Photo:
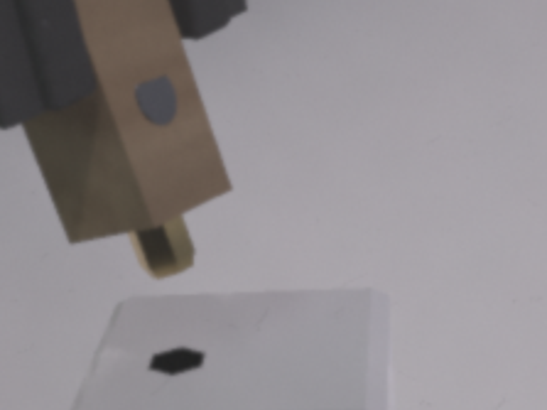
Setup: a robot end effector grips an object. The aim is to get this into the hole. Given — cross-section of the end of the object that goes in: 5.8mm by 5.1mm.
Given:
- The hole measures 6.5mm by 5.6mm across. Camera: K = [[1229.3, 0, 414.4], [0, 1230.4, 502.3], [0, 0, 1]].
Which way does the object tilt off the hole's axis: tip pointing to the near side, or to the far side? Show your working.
If it were straight, the object would be seen about 67° from end-on
It's seen about 81° from end-on
Its tail end leans 81 - 67 = 14° to the far side, so its tip points to the near side
=> Near side

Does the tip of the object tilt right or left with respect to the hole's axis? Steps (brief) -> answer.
Tip at (172, 271)
20 mm back along its center line: (96, 67)
If it were straight, that would be at (140, 66)
The difference has a component of 44.2 px left
At about 11.09 px/mm, that's 44.2 / 11.09 = 4.0 mm
Its tail end leans asin(4.0 / 20) = 12° that way, so its tip points right
=> Right
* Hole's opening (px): (176, 360)
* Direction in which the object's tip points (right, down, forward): [0.28, 0.88, 0.39]
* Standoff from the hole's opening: 10.1 mm
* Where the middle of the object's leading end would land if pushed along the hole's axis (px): (186, 362)
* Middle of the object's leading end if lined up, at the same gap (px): (162, 270)
